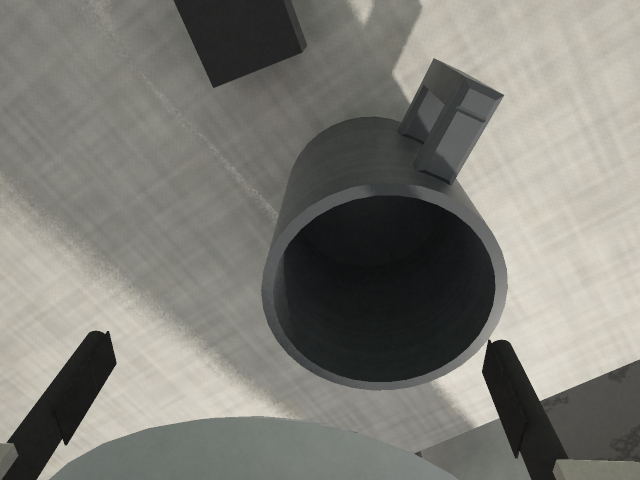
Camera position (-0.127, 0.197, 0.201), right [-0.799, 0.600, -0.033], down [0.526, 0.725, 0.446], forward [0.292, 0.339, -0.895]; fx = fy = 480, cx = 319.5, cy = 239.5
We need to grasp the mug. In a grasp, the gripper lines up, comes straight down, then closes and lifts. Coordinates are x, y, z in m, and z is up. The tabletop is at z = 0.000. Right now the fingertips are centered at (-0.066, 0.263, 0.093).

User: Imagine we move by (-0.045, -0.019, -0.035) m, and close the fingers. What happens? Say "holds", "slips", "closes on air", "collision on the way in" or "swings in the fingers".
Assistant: holds

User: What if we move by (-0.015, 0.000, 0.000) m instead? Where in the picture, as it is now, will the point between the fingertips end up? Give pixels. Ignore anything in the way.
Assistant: (340, 326)

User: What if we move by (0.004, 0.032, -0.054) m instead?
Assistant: (346, 320)

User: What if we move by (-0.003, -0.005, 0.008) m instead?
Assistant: (290, 352)

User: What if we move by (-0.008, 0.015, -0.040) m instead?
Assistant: (347, 296)

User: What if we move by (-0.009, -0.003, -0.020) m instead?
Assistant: (319, 290)

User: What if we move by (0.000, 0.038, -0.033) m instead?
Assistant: (366, 359)

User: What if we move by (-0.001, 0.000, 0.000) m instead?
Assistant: (298, 350)

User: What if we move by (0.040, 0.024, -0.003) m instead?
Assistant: (247, 446)
